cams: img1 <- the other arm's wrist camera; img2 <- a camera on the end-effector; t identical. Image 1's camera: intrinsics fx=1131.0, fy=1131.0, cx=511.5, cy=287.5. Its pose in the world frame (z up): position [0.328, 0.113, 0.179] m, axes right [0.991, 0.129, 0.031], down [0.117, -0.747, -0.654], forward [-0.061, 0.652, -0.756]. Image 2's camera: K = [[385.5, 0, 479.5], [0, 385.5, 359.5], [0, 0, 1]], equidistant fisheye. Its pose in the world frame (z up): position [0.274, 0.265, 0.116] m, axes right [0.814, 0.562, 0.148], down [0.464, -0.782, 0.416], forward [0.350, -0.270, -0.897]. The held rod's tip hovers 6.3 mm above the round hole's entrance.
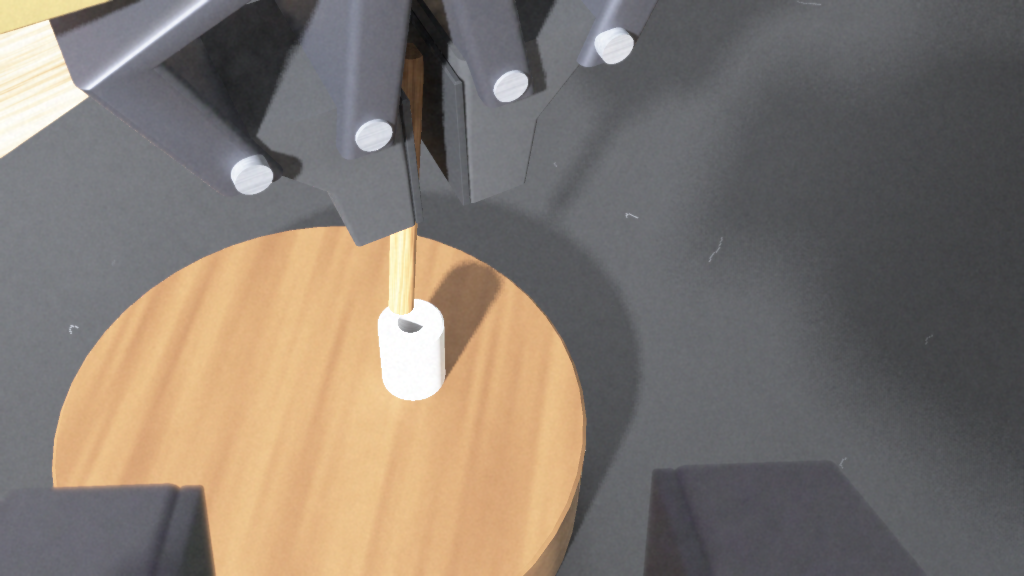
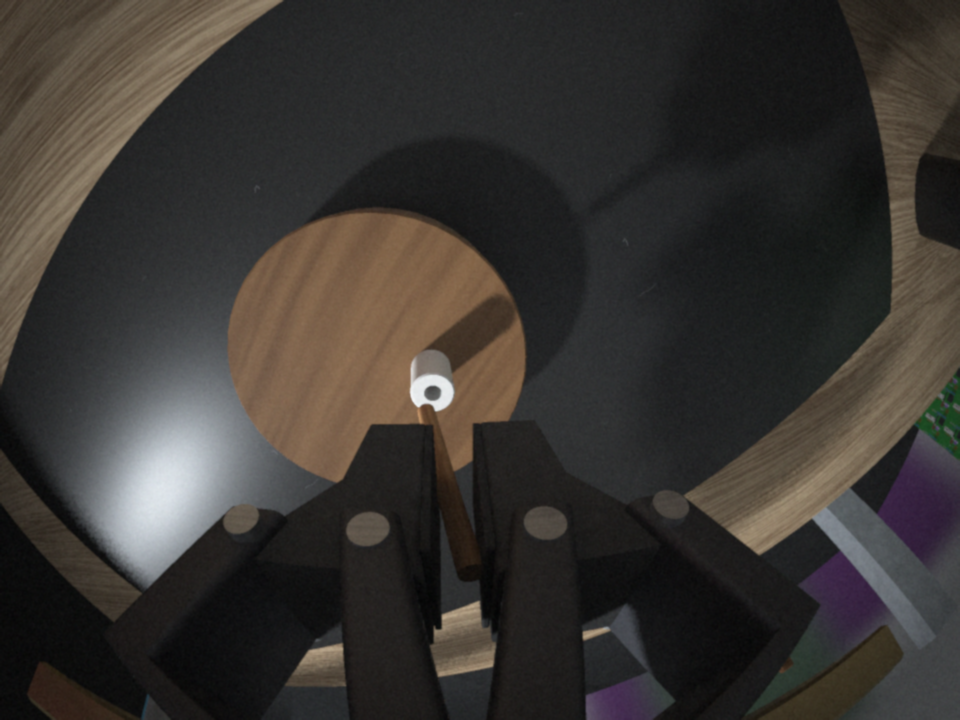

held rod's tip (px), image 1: (401, 306)
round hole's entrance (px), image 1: (410, 322)
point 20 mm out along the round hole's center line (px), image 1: (406, 238)
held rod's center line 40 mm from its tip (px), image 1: (407, 94)
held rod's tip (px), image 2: (426, 410)
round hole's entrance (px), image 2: (432, 393)
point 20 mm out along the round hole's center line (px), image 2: (437, 442)
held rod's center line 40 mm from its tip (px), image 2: (461, 538)
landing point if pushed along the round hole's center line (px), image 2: (425, 397)
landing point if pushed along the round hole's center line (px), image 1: (402, 330)
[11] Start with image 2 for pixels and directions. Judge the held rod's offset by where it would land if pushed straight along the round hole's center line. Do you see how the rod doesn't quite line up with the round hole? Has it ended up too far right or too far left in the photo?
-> It's ended up too far left.
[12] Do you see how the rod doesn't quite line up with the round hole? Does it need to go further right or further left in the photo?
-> It needs to go further right.
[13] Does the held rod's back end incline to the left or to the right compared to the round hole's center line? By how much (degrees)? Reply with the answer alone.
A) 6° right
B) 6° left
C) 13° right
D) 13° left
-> A
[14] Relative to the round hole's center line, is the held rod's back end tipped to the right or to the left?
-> right
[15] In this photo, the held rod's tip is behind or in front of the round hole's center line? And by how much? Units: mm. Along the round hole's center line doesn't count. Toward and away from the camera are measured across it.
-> behind, 1.0 mm
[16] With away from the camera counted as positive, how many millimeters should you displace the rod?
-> -1.0 mm
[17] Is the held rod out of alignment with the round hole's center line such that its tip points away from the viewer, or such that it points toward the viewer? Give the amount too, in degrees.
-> away, 4°
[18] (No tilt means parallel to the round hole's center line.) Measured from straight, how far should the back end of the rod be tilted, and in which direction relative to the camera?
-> 4°, away from the camera
